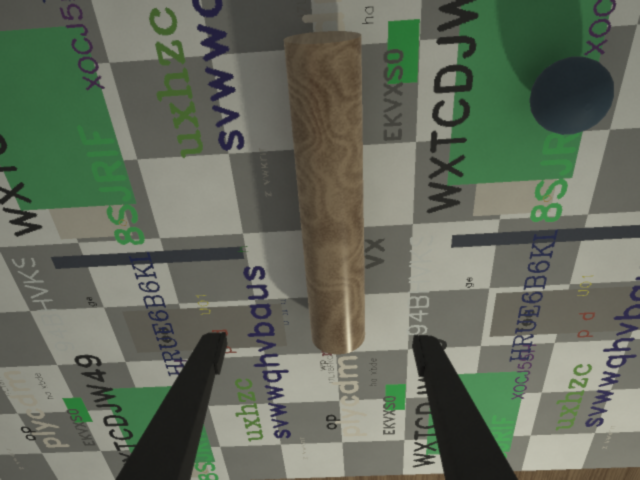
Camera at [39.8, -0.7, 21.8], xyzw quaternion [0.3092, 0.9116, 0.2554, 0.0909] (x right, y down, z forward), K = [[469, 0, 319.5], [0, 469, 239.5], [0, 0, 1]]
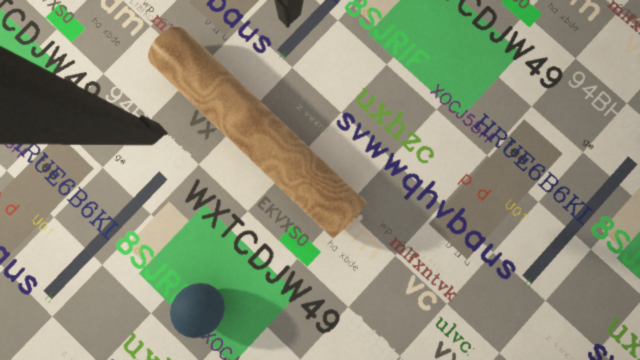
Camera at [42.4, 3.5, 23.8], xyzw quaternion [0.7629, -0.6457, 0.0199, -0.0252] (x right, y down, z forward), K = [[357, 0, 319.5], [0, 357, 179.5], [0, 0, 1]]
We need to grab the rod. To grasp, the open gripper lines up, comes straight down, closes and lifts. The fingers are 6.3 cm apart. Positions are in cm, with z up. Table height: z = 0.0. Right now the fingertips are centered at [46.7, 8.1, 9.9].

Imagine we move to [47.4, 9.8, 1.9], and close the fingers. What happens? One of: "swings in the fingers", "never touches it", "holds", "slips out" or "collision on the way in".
holds

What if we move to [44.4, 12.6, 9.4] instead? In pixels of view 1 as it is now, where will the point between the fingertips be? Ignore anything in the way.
[441, 372]

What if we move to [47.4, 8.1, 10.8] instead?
[303, 365]
